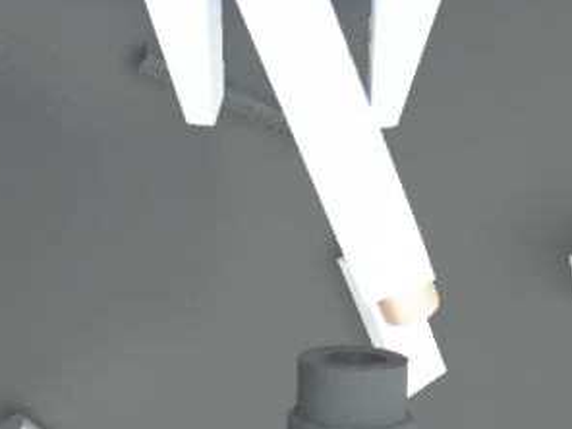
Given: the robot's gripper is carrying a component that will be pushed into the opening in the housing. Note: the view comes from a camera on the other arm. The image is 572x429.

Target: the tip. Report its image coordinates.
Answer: [411, 311]
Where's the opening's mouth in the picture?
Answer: [353, 357]
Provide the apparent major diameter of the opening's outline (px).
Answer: 65 px
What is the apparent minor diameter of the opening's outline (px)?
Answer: 15 px
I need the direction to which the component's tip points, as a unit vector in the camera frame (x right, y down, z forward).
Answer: [0.39, 0.83, 0.41]
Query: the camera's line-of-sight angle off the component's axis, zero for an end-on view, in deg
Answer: 64°
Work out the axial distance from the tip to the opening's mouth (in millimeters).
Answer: 8.5 mm
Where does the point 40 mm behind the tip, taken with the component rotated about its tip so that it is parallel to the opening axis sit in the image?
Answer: [424, 47]
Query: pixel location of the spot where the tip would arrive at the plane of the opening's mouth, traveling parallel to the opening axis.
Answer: [409, 364]
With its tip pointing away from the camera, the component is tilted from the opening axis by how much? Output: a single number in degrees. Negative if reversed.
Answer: 18
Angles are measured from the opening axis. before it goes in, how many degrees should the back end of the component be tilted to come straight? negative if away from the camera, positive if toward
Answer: -18°
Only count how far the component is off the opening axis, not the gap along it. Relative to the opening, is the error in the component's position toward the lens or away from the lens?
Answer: Toward the lens
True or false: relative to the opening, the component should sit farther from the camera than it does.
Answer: True
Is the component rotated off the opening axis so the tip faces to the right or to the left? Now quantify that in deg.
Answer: right, 22°
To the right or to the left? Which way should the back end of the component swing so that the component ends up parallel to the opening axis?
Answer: right
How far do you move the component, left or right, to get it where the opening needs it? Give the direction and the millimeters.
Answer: 8.9 mm left
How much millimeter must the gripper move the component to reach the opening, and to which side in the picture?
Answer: 8.9 mm to the left
